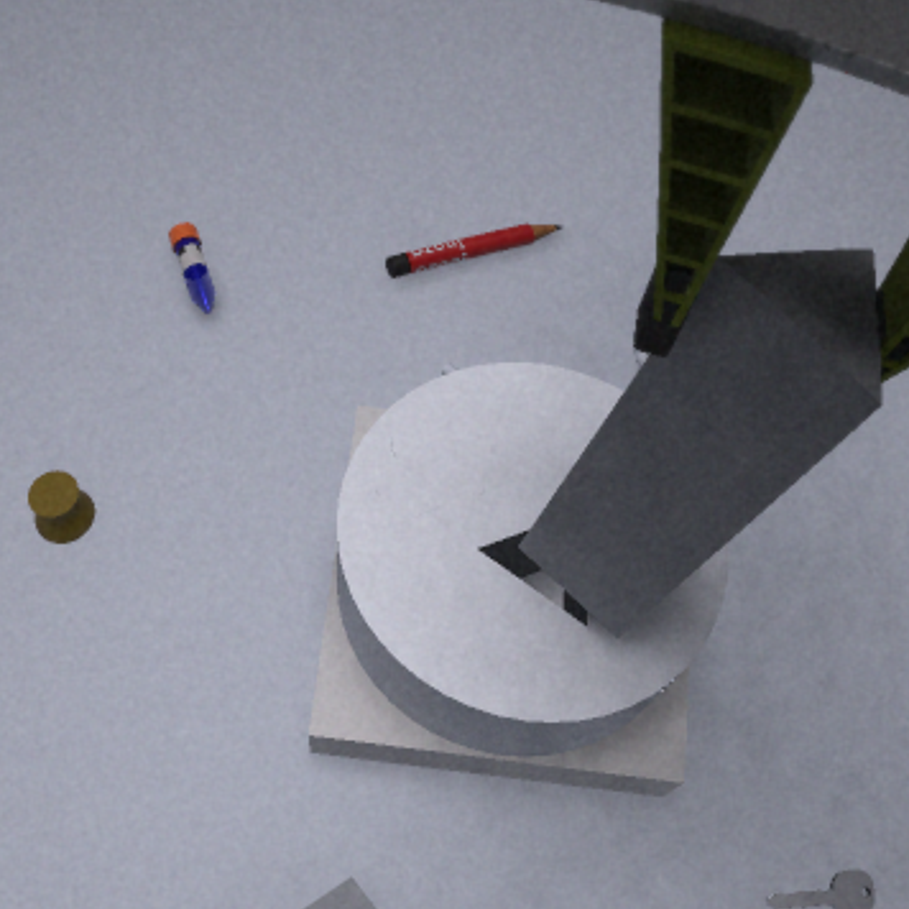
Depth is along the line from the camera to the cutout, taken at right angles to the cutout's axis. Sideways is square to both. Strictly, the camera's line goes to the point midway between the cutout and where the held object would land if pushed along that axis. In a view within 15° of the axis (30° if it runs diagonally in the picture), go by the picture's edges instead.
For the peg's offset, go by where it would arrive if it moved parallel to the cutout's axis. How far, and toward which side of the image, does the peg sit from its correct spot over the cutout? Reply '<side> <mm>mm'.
right 12mm
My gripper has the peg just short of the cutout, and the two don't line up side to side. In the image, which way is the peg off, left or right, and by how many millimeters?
Right, 12 mm
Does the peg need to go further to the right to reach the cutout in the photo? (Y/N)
N
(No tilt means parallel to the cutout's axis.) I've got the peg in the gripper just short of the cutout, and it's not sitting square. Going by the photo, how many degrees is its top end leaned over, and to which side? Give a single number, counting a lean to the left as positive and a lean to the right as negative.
-6°
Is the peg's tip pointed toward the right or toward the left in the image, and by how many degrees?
Toward the left, 6°
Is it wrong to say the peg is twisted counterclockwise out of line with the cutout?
Yes
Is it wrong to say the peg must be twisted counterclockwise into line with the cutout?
No
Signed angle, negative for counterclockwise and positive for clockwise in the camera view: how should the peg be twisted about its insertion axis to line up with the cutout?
-5°
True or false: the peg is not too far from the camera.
True
